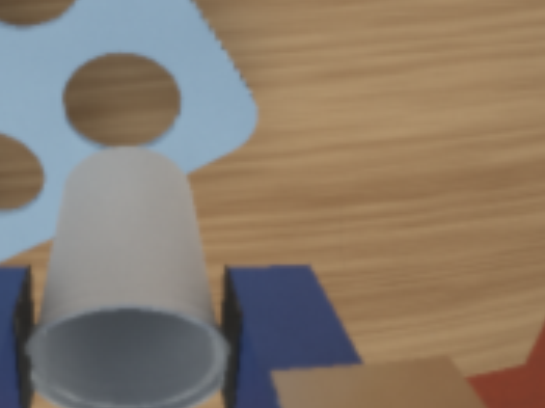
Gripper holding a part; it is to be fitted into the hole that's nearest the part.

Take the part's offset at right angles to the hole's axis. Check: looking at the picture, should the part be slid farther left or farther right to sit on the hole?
Farther left
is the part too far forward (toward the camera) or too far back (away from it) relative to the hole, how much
too far back, 2.3 mm
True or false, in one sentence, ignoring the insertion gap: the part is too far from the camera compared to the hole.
True, it is too far from the camera.
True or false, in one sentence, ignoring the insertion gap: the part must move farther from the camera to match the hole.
False, it must not move farther from the camera.
